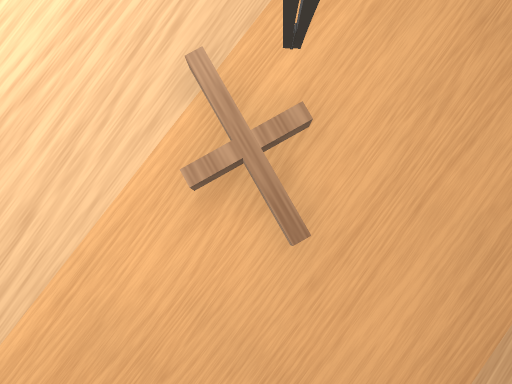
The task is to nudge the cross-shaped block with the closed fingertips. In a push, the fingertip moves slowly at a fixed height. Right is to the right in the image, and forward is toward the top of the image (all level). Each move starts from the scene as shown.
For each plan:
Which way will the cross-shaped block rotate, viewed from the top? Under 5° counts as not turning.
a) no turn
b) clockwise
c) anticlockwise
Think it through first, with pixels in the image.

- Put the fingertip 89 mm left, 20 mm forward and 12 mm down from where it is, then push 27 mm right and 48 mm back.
Center of mass: (246, 147)
Path: (178, 27) to (212, 86)
Looking along the push, its line passes 1 mm right of the center of mass.
That leaves almost no lever to turn it.
Answer: a

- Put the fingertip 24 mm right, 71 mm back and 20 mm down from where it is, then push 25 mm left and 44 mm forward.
Center of mass: (246, 147)
Path: (320, 142) to (288, 88)
Looking along the push, its line passes 53 mm right of the center of mass.
Pushing on the right turns it counterclockwise.
Answer: c
